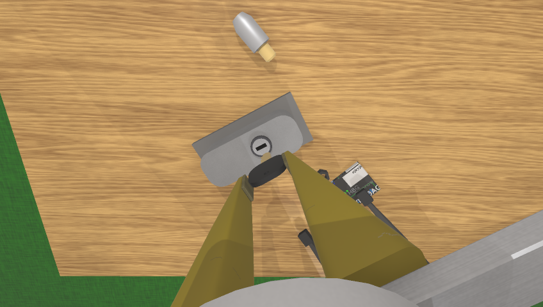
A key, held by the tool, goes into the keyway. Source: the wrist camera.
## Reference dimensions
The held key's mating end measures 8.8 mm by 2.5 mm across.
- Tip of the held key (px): (265, 154)
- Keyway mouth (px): (261, 147)
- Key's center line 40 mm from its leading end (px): (267, 174)
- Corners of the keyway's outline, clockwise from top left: (255, 147), (265, 142), (267, 146), (257, 151)
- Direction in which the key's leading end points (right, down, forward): [-0.06, -0.31, 0.95]
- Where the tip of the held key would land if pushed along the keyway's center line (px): (265, 149)
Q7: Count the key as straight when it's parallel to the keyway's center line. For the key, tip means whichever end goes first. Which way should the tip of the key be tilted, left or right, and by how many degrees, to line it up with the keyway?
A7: Right, 2 degrees
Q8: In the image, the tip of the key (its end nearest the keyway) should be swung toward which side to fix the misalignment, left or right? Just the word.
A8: right
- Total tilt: 3°
